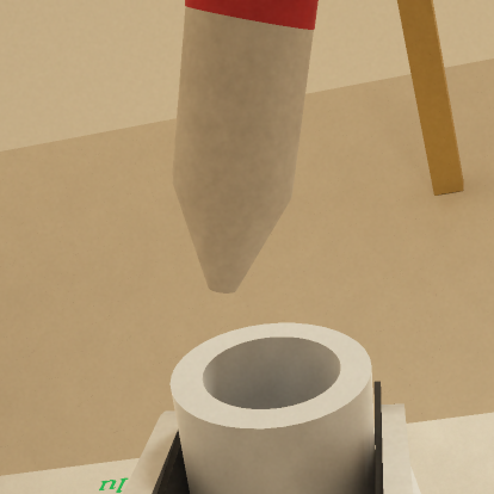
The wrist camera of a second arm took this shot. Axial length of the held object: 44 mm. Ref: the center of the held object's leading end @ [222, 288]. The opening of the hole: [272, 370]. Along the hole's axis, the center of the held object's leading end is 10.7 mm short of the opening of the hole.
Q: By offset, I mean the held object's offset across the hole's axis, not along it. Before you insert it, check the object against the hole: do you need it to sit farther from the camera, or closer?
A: Farther
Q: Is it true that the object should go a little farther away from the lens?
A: Yes
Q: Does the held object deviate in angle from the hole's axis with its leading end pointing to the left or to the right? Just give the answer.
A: Left
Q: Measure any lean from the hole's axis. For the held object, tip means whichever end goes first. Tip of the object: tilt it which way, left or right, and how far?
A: 13° to the right
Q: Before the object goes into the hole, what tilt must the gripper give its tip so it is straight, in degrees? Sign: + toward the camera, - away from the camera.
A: -6°
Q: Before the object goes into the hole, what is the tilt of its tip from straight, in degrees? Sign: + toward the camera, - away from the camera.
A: +6°
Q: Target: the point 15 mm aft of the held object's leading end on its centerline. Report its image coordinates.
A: [241, 106]
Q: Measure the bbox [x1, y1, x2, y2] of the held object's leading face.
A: [208, 283, 236, 293]
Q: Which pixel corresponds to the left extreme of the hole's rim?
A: [202, 379]
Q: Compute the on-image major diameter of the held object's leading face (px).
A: 29
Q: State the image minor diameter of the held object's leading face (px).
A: 9
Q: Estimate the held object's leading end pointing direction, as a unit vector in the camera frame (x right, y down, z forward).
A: [-0.18, 0.91, 0.36]
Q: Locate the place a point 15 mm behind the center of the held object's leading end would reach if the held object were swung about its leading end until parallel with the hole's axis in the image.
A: [197, 108]
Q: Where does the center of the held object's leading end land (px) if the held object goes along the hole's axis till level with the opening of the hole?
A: [236, 394]
